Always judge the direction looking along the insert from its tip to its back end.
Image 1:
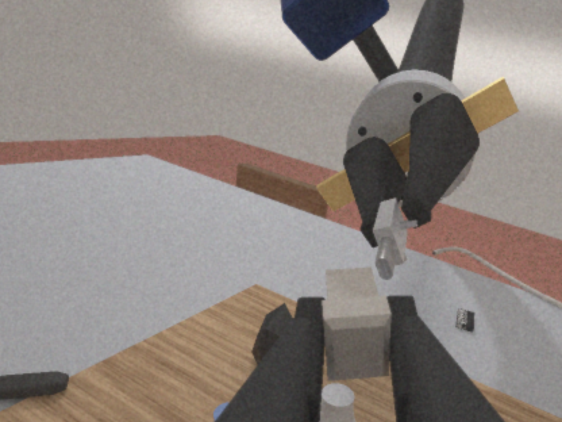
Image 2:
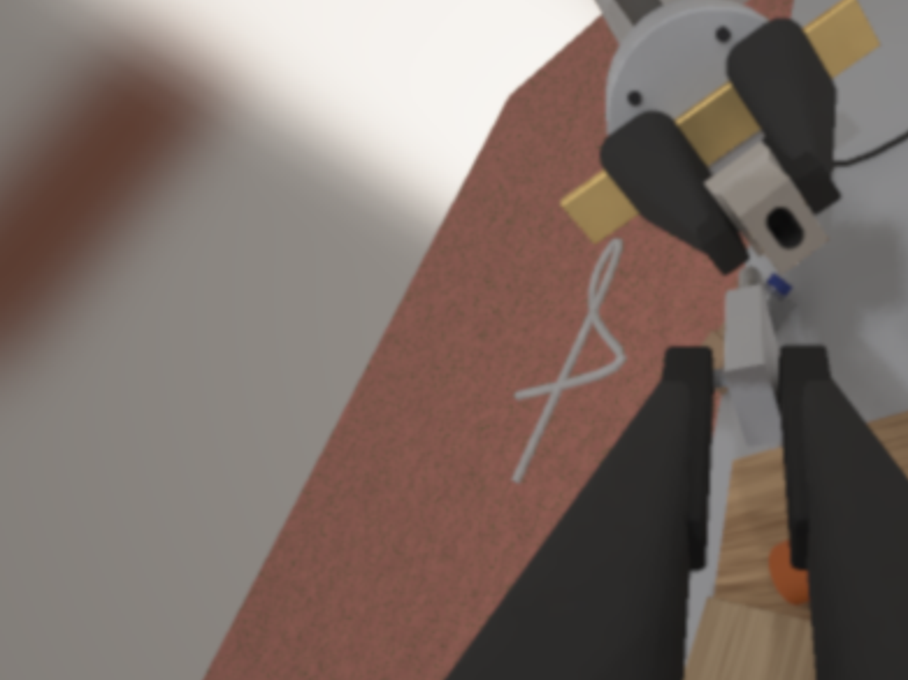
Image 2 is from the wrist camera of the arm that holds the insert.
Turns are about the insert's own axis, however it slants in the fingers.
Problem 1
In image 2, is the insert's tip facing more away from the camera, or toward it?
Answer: away

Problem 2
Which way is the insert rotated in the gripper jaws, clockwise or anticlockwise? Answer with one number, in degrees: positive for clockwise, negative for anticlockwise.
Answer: 13

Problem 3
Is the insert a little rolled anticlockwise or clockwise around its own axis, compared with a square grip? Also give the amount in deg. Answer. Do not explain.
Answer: 13° clockwise
